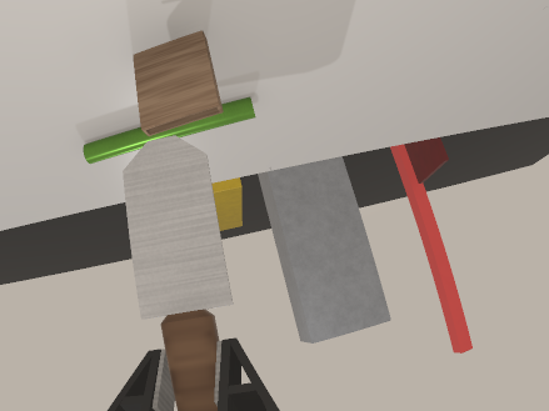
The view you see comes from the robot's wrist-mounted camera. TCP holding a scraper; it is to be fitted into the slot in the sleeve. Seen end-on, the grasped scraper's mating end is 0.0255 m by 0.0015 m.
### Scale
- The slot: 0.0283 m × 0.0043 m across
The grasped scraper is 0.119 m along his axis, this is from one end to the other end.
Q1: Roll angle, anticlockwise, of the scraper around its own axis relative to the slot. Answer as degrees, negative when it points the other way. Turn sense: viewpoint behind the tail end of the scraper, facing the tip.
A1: -8
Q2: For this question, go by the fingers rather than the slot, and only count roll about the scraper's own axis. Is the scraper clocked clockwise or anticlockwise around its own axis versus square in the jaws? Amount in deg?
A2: clockwise, 8°
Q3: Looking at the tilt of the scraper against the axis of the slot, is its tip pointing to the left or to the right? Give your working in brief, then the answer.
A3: Tip at [161, 138]
50 mm back along its center line: [185, 308]
If it were straight, that would be at [193, 306]
The difference has a component of 7.6 px to the left
At about 3.73 px/mm, that's 7.6 / 3.73 = 2.0 mm
Its tail end leans asin(2.0 / 50) = 2° that way, so its tip points to the right
So: right
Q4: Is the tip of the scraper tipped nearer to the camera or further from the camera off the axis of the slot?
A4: nearer
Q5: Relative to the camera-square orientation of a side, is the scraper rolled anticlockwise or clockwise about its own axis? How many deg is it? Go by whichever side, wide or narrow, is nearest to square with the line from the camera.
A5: anticlockwise, 11°
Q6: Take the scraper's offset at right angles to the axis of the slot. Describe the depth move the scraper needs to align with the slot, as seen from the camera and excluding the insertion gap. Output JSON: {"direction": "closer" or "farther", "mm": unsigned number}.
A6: {"direction": "farther", "mm": 24.8}
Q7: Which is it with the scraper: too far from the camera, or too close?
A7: Too close to the camera, 24.8 mm.
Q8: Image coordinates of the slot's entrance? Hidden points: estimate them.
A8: [182, 121]
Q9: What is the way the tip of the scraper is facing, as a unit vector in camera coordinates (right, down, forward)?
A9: [-0.19, -0.94, 0.27]
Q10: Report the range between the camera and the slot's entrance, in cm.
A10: 15.8 cm
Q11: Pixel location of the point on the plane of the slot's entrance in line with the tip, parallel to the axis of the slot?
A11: [154, 87]
